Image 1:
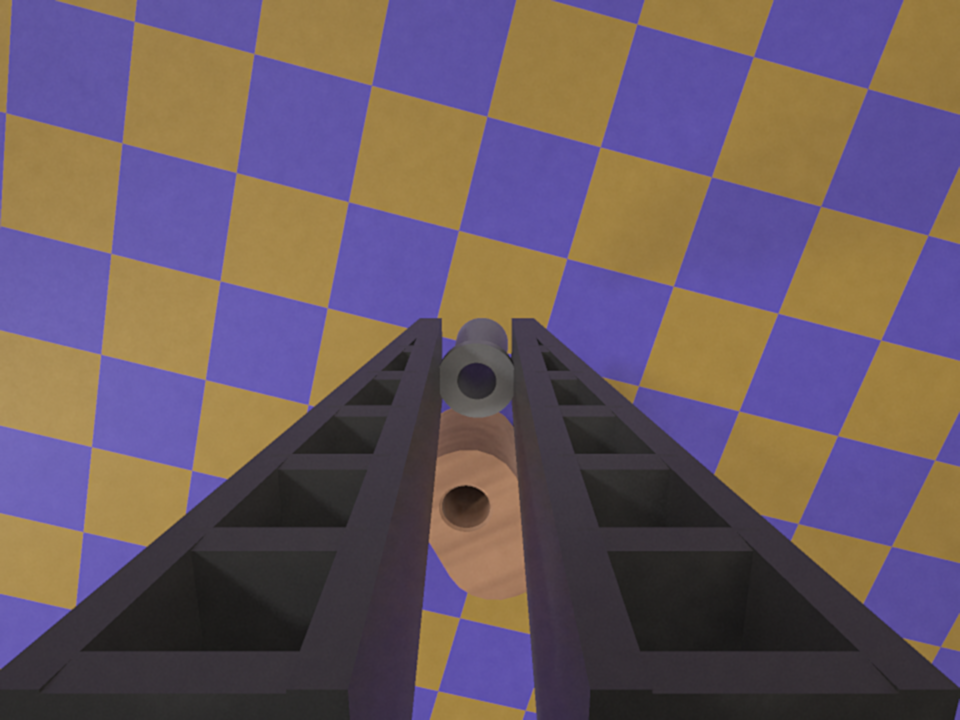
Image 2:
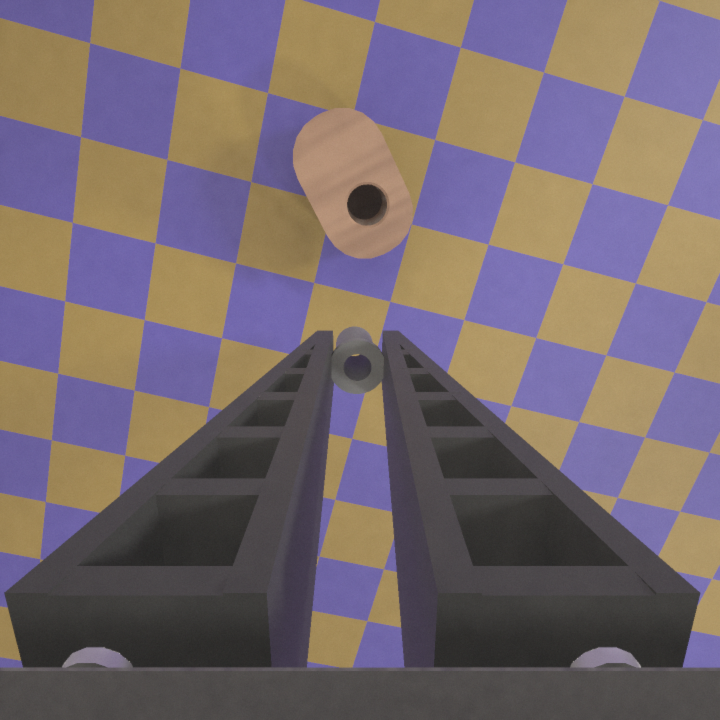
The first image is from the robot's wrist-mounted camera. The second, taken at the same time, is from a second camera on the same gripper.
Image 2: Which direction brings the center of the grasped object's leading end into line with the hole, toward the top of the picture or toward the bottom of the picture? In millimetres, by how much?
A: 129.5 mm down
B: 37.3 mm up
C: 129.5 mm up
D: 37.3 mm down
B
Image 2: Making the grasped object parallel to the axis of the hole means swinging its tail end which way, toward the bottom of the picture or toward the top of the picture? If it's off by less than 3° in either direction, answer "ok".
ok
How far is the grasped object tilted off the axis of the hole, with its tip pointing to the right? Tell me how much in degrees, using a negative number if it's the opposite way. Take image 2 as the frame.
-1
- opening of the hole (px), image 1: (465, 508)
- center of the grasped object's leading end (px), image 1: (482, 342)
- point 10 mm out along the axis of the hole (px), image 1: (464, 533)
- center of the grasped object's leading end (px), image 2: (354, 344)
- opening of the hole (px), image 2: (367, 205)
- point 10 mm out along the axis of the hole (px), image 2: (368, 207)
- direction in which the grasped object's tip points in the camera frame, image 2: [-0.05, -0.30, 0.95]
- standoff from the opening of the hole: 0.3 mm
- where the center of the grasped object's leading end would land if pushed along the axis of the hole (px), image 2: (354, 343)
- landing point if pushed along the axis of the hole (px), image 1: (482, 342)
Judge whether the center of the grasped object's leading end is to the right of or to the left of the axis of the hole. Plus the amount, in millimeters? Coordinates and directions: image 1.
right, 0.8 mm
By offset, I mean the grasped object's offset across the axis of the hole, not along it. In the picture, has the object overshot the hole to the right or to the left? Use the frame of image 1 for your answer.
It has overshot to the right.
